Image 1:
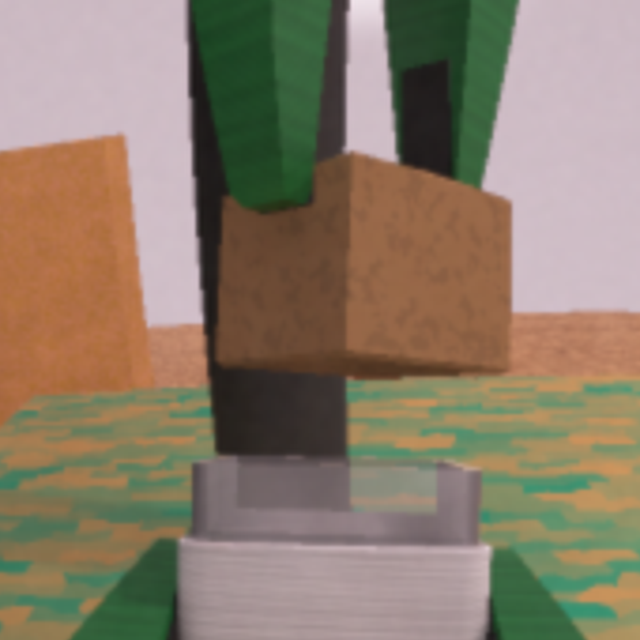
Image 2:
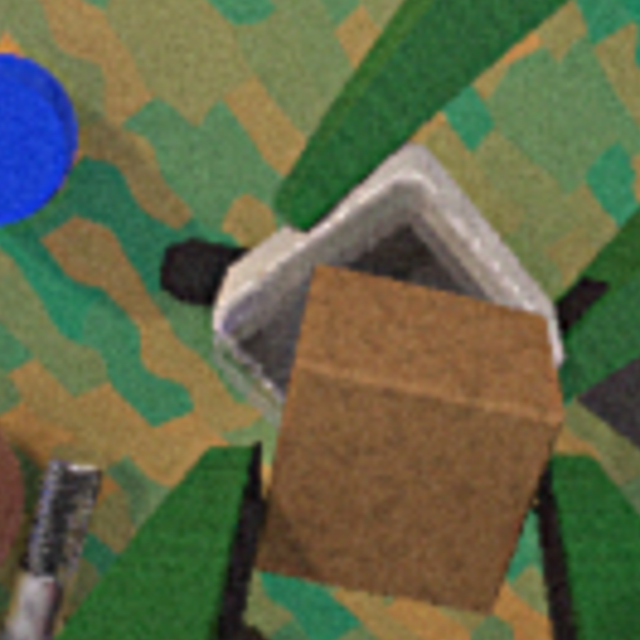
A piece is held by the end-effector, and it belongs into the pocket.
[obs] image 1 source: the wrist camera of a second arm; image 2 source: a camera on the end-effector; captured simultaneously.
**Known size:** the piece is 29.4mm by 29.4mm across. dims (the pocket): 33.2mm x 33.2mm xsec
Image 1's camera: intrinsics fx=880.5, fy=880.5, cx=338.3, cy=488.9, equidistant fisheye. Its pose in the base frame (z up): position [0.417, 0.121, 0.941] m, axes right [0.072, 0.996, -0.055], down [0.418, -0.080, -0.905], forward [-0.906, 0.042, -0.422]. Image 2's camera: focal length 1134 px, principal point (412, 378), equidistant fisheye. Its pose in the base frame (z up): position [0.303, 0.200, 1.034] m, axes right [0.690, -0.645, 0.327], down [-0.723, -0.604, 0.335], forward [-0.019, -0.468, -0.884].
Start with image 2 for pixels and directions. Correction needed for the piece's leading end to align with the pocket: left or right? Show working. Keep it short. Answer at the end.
Leading end at (404, 385), pocket at (386, 373)
Gap along the axis ≈ 13.1 mm
Pushed straight in, it lands at (405, 337)
Its miss has a component of 17.2 px right
Scale that way ≈ 7.07 px/mm
Offset = 17.2 / 7.07 = 2.4 mm
=> left
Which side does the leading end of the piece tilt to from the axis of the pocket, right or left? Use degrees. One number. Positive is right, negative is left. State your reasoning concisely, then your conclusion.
Leading end at (404, 385)
20 mm back along its center line: (401, 473)
If it were straight, that would be at (402, 474)
The difference has a component of 0.9 px left
At about 8.69 px/mm, that's 0.9 / 8.69 = 0.1 mm
Its rear end leans asin(0.1 / 20) = 0° that way
=> 0
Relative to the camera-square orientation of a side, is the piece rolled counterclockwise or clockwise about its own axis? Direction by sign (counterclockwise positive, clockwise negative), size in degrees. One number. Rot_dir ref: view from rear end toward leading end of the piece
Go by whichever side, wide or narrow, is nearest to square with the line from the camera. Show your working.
Across its leading end, its midline runs from (299, 362) to (507, 407)
Square to the camera, that would run from (297, 381) to (511, 389)
So it's rolled about 12° clockwise
=> -12
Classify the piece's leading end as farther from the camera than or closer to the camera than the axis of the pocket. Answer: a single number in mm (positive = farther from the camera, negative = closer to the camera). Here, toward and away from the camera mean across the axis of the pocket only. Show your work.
Image 2: leading end at (404, 385), pocket at (386, 373)
Image 1: leading end at (360, 369), pocket at (337, 461)
Let g be the gap along the axis, d the offset away from image 2's camera, and s the offset to the right in image 2
s ≈ 2.4 mm
In image 2 it looks 1.5 mm out along the axis: 0.5 g + 0.86 d - 0.01 s = 1.5
In image 1 it looks 12.9 mm out along the axis: 1.0 g + 0.02 d - 0.03 s = 12.9
Solving: g = 13.1 mm, d = -5.8 mm
=> -5.8
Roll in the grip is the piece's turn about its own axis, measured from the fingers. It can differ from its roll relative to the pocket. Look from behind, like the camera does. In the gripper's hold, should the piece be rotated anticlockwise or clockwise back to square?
It should be rotated anticlockwise by 12 degrees.
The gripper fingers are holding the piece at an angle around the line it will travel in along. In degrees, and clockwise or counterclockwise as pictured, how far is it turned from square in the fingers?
12 degrees, clockwise
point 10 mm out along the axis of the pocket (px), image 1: (338, 392)
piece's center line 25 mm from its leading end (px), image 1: (366, 196)
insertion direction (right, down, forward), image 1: [-0.03, 1.00, 0.07]
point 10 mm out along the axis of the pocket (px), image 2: (385, 410)
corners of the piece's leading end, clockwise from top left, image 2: (320, 267), (537, 316), (479, 491), (280, 450)
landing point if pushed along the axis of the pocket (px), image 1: (358, 463)
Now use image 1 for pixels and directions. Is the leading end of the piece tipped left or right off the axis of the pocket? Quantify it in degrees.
left, 1°
